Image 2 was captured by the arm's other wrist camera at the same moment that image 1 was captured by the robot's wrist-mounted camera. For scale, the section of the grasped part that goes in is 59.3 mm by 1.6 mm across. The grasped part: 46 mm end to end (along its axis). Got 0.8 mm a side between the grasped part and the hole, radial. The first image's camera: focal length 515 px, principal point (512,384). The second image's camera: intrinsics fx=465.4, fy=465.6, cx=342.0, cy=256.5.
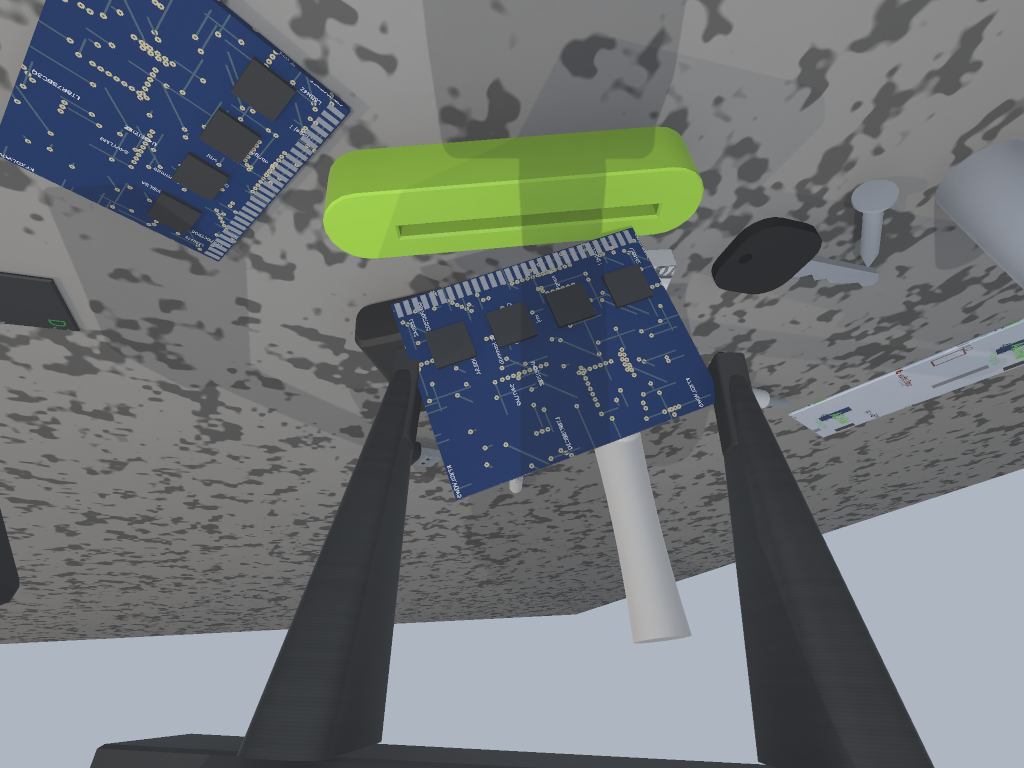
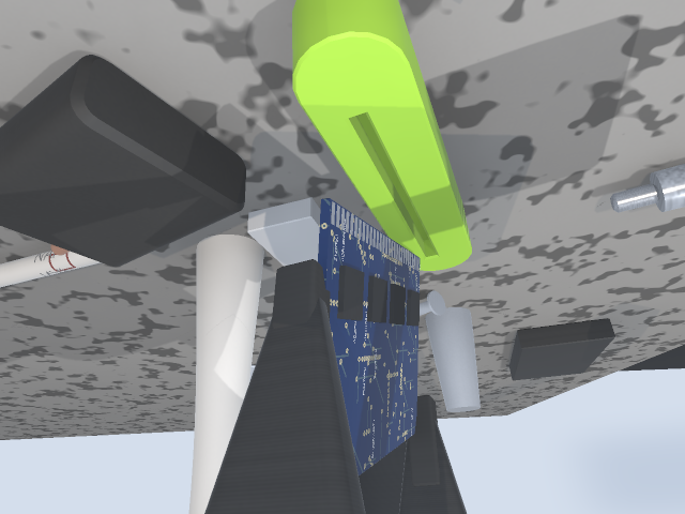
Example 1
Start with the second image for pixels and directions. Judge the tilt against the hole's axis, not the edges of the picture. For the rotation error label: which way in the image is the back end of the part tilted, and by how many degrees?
Left, 8°
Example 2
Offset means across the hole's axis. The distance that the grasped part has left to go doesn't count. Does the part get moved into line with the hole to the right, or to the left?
right
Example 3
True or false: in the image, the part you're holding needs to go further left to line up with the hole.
False
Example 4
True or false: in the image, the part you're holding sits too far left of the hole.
True
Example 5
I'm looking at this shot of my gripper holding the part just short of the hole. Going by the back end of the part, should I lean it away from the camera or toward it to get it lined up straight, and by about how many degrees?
Toward the camera, 17°
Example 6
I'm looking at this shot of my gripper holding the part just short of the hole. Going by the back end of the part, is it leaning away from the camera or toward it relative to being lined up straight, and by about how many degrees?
Away from the camera, 17°
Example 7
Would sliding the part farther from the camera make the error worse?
No
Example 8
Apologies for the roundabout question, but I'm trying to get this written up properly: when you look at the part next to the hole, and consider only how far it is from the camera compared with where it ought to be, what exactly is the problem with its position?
It's too close to the camera
